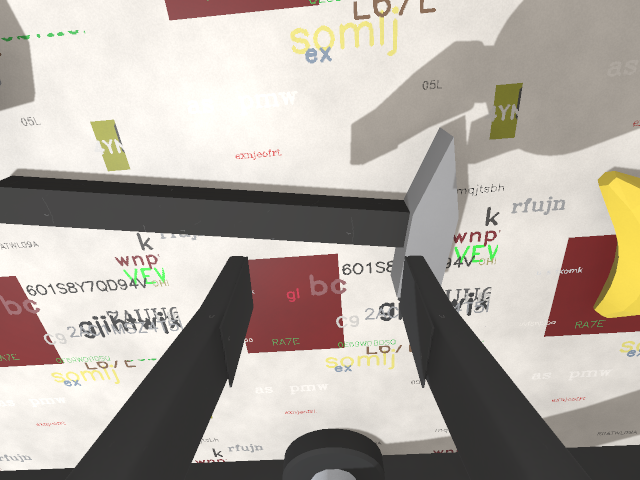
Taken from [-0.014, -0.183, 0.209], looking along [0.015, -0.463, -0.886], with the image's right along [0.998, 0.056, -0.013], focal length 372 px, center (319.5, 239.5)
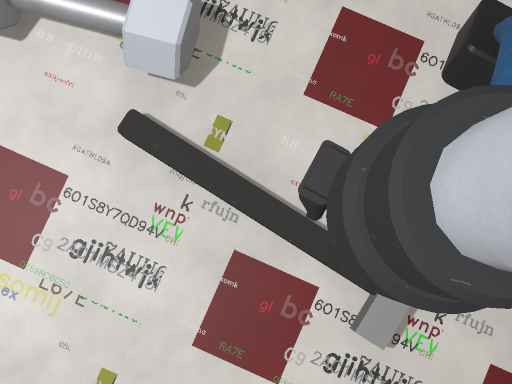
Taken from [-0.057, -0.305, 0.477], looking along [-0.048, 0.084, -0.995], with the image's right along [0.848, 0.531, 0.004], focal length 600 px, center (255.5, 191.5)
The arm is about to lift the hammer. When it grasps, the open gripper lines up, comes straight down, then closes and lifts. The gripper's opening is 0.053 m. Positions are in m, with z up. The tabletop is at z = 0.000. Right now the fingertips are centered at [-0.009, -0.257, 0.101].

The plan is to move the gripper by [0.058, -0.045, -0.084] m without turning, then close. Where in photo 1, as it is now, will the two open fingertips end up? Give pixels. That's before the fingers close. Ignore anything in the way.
[372, 271] and [459, 271]

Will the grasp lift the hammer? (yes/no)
yes

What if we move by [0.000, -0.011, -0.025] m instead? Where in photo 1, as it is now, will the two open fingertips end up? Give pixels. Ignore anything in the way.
[262, 270] and [387, 269]

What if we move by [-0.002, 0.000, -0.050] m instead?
[265, 222] and [378, 222]
